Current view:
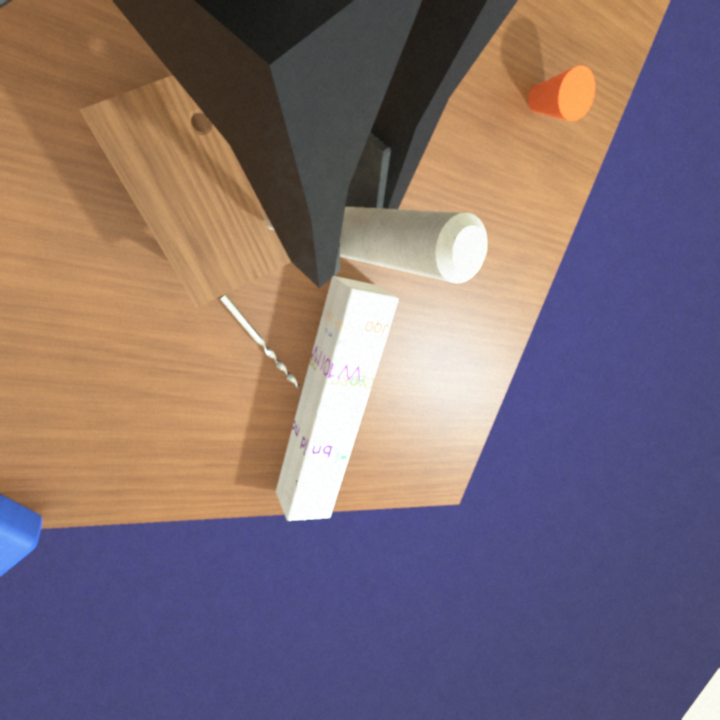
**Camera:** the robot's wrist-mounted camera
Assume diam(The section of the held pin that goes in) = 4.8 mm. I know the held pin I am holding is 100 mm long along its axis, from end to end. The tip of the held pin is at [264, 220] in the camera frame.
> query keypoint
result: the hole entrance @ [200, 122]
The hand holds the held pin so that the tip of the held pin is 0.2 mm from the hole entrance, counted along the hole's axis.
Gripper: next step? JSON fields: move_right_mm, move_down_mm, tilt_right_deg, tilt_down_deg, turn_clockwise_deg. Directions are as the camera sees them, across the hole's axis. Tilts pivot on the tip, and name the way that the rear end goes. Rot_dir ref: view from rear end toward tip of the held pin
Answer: {"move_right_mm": -16.8, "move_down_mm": -30.0, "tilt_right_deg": -8, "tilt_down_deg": 5, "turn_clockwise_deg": 0}
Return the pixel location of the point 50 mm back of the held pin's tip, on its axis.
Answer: [331, 230]
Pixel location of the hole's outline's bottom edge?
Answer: [201, 131]
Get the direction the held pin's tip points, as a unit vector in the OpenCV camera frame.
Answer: [-0.52, -0.30, 0.80]
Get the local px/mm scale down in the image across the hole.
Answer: 3.7
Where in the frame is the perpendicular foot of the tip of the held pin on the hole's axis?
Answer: [200, 122]
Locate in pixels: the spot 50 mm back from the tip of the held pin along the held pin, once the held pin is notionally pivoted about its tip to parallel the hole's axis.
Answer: [309, 248]
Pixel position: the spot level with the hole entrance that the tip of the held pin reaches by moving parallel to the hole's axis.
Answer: [264, 220]
